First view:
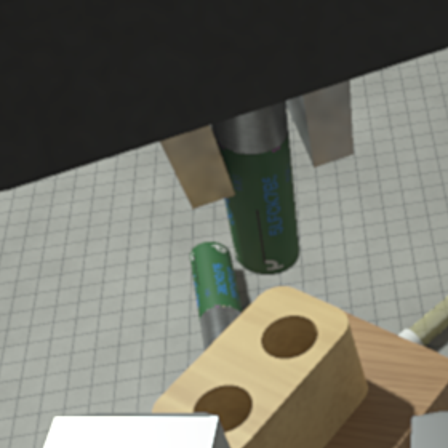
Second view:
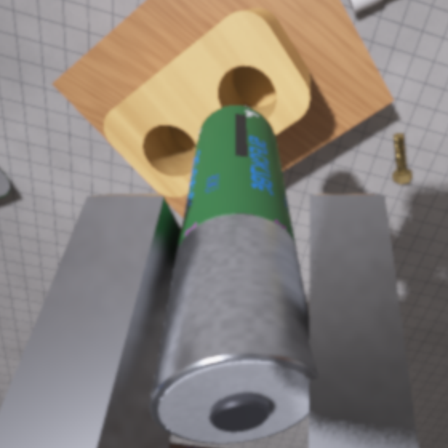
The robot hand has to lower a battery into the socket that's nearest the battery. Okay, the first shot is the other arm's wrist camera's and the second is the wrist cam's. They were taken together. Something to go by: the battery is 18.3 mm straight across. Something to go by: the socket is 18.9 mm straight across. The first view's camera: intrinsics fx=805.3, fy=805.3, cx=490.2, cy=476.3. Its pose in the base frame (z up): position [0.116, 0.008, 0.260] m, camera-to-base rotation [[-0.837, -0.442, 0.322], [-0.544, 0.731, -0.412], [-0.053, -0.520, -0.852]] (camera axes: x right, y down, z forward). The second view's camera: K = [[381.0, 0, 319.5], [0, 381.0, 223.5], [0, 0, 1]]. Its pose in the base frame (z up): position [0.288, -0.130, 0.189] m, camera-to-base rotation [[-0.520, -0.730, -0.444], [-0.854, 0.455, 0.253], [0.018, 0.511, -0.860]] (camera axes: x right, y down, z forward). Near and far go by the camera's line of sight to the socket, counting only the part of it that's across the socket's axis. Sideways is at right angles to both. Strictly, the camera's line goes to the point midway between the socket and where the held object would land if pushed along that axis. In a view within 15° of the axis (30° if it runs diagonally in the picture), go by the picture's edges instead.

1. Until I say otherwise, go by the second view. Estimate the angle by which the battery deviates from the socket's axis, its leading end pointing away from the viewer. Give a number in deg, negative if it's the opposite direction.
-1
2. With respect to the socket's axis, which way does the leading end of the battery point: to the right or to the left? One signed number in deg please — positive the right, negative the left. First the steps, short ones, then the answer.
Leading end at [238, 142]
50 mm back along its center line: [239, 301]
If it were straight, that would be at [172, 269]
The difference has a component of 75.0 px to the right
At about 7.59 px/mm, that's 75.0 / 7.59 = 9.9 mm
Its back end leans asin(9.9 / 50) = 11° that way, so its leading end points to the left
So: -11
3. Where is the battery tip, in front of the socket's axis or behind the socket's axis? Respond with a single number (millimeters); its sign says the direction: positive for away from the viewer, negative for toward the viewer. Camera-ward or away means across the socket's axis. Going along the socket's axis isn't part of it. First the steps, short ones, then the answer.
The second view: leading end at [238, 142], socket at [247, 96]
The first view: leading end at [267, 252], socket at [289, 336]
Let g be the gap along the axis, d the offset away from the second view's camera, and s the offset to the right in the second view
s ≈ 3.9 mm
In the second view it looks 10.0 mm out along the axis: 0.26 g + 0.96 d - 0.05 s = 10.0
In the first view it looks 24.3 mm out along the axis: 0.7 g - 0.61 d - 0.38 s = 24.3
Solving: g = 37.3 mm, d = 0.5 mm
So: 0.5
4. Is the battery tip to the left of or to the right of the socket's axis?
right
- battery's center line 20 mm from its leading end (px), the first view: [260, 198]
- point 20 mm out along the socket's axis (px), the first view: [272, 293]
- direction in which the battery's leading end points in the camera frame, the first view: [-0.14, 0.47, 0.87]
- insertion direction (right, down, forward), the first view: [0.05, 0.52, 0.85]
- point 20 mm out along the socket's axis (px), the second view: [236, 112]
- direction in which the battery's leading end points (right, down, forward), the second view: [-0.17, -0.61, 0.78]
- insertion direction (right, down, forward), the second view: [-0.02, -0.51, 0.86]
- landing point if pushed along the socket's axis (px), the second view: [257, 104]
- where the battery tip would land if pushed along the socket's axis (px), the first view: [300, 338]
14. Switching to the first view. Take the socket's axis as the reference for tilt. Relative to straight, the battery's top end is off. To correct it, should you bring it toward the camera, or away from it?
away
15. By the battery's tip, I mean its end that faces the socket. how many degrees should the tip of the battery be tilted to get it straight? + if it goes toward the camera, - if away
+7°
